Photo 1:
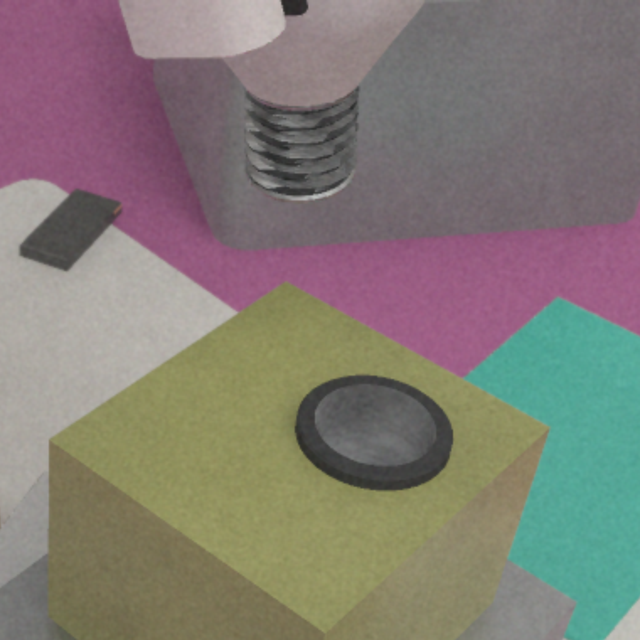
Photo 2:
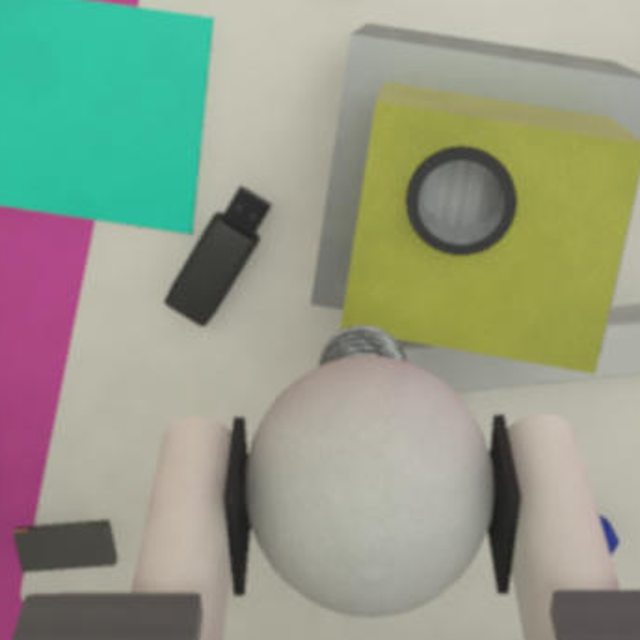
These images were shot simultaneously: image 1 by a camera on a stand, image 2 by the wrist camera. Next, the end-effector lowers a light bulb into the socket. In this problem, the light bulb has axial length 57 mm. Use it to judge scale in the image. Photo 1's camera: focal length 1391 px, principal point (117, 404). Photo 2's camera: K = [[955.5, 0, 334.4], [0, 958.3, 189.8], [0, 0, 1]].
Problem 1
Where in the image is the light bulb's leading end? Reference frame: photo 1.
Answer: (300, 173)
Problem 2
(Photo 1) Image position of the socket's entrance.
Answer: (375, 423)
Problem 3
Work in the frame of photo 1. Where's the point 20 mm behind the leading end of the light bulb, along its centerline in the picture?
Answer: (301, 55)
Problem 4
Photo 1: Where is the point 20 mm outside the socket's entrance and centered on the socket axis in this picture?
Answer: (398, 316)
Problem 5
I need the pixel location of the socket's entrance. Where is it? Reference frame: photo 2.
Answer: (461, 202)
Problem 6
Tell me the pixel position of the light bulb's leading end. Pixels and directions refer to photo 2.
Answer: (362, 363)
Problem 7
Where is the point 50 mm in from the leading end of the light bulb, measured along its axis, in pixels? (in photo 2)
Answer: (371, 527)
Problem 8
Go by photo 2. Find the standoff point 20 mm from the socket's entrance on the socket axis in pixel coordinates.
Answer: (464, 227)
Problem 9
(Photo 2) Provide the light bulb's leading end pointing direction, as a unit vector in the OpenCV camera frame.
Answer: [0.00, -0.29, 0.96]
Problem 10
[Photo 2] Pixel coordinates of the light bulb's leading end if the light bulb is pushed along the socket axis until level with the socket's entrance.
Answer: (370, 321)
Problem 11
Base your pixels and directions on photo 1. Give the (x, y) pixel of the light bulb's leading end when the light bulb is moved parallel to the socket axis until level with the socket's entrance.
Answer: (283, 295)
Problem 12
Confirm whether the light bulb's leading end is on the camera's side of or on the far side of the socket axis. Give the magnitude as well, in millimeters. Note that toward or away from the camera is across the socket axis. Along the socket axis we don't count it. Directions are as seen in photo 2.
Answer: far side, 27.0 mm
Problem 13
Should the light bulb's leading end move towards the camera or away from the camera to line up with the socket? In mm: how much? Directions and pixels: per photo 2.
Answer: towards, 27.0 mm
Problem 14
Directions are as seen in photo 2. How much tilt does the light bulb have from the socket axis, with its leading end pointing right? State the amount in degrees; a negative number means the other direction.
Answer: -6
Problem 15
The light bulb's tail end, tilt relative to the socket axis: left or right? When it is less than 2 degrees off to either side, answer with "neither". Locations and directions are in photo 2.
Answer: right
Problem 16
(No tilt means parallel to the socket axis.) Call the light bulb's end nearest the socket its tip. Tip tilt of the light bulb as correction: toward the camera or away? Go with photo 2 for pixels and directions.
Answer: As correction, the tip should be tilted 4° away from the camera.
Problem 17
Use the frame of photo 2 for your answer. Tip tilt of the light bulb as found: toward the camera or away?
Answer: As found, the tip is tilted 4° toward the camera.
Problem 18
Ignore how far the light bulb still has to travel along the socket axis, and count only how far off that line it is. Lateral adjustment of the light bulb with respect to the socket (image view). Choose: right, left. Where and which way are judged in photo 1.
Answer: Right
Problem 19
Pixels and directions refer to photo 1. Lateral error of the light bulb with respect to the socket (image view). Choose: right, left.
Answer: Left
